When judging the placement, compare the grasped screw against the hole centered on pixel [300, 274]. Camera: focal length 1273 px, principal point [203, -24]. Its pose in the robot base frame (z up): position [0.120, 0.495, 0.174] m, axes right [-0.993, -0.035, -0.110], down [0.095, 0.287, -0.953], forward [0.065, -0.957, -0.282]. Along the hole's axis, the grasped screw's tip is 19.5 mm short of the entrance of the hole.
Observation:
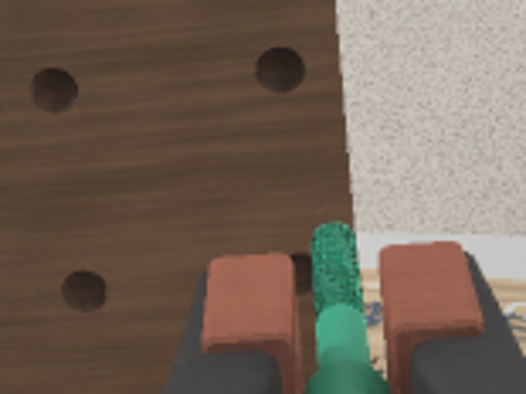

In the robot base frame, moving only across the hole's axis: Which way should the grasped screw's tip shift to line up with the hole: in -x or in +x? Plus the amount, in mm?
+x, 4.9 mm

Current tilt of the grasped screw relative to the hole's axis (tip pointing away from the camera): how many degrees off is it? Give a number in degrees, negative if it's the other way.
0

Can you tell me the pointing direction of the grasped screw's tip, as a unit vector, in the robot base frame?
[-0.02, -1.00, 0.00]

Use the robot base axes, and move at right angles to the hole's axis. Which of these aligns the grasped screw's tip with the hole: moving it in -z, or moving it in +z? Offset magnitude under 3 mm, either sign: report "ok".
-z

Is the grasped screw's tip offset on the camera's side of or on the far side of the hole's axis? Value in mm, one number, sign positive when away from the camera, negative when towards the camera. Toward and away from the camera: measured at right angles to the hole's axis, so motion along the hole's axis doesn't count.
-15.5

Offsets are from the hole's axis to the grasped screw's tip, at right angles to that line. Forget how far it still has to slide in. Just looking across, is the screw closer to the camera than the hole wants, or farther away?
closer

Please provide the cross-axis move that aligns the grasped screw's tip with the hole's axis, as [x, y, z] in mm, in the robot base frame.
[4.9, 0.0, -15.5]

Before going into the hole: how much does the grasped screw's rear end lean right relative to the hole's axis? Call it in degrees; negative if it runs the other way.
-1

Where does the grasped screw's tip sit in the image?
[333, 241]

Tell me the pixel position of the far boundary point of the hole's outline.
[302, 295]

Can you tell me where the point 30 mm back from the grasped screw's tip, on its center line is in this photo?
[345, 377]

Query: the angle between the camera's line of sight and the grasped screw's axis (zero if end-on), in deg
29 degrees

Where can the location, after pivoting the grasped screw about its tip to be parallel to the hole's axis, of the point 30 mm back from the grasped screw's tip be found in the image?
[350, 376]

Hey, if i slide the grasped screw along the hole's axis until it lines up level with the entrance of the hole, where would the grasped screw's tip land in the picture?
[325, 176]

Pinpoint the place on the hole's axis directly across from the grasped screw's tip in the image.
[306, 348]
